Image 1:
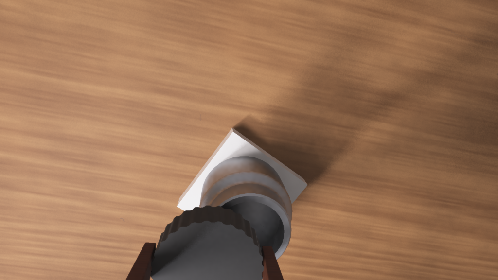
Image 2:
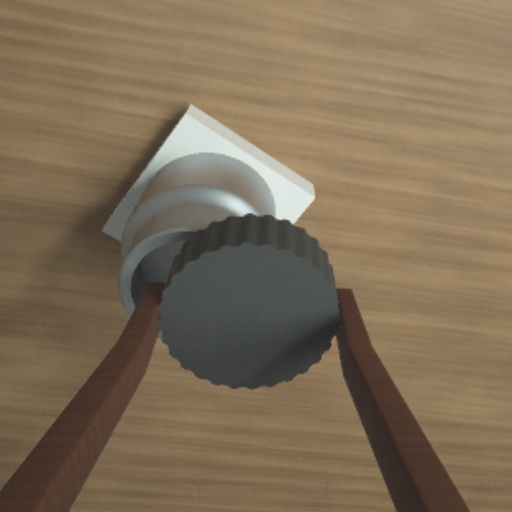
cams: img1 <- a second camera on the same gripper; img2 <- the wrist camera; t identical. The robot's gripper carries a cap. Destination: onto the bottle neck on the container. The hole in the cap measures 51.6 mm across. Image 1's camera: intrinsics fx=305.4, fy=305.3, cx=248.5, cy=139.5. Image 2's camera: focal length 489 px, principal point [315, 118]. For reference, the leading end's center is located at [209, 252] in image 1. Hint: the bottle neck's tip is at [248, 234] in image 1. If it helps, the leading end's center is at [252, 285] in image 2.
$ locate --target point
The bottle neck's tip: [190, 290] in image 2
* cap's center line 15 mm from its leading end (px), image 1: [208, 269]
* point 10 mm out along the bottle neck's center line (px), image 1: [250, 244]
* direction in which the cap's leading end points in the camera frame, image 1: [-0.09, -0.24, 0.97]
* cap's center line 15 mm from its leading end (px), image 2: [250, 316]
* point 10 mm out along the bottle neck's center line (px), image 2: [185, 309]
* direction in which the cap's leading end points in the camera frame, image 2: [-0.07, -0.33, 0.94]
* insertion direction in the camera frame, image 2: [-0.08, -0.32, 0.94]
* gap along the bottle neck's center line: 6.5 mm
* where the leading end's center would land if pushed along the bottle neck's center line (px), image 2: [253, 273]
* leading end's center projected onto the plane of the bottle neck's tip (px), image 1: [209, 245]

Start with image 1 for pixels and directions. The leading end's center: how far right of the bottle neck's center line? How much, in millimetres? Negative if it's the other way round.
-22.8

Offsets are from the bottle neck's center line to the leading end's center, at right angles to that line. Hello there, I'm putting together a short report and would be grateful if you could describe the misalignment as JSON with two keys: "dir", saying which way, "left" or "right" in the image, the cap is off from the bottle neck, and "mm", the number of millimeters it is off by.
{"dir": "left", "mm": 22.8}

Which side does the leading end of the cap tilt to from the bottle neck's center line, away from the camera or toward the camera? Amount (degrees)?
away, 1°

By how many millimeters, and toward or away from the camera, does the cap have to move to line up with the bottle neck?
5.4 mm toward the camera.

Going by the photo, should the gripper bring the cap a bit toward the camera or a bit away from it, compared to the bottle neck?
A bit toward the camera, 5.4 mm.
